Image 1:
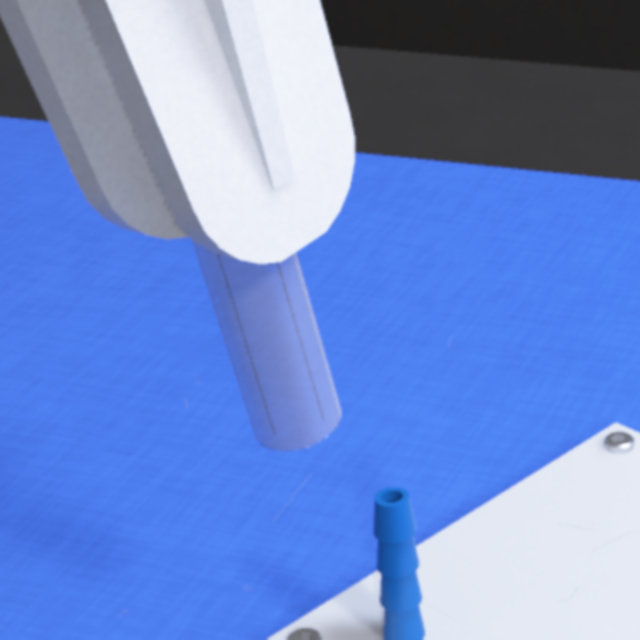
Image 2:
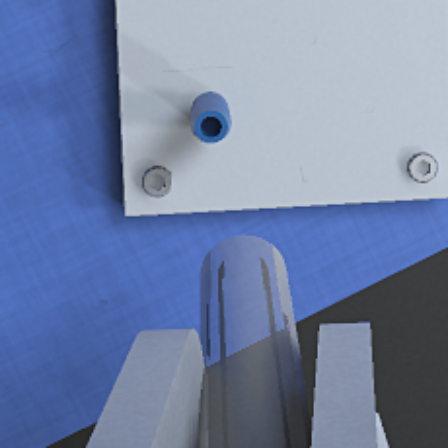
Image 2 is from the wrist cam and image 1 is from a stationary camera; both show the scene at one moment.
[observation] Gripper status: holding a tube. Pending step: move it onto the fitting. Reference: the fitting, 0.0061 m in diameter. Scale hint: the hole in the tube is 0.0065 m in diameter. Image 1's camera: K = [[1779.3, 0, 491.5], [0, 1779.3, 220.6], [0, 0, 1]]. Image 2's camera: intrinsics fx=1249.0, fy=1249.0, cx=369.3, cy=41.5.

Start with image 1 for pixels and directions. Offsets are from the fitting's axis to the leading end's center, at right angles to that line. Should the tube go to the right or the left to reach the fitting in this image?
The right

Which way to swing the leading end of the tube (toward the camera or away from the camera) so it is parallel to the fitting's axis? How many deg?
toward, 6.1°

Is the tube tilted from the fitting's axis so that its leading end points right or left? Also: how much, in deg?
right, 8.3°

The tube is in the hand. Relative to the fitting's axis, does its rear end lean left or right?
left

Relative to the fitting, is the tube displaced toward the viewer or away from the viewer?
Toward the viewer

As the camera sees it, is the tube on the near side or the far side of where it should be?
the near side
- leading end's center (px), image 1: x=298, y=423
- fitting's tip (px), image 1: x=391, y=496
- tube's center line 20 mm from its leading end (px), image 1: x=258, y=292
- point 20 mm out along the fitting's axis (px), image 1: x=380, y=367
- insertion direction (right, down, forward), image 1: [0.05, 0.91, 0.42]
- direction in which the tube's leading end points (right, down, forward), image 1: [0.18, 0.84, 0.52]
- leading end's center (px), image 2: x=243, y=274
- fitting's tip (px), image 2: x=211, y=126
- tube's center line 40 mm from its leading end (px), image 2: x=256, y=442
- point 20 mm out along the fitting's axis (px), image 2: x=212, y=145
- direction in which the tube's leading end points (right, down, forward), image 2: [-0.13, -0.23, 0.97]
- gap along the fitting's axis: 20.6 mm
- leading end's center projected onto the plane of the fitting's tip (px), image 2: x=238, y=241
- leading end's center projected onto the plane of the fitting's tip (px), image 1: x=313, y=561

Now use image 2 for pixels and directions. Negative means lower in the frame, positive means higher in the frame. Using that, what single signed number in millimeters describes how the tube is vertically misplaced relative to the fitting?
-16.6 mm
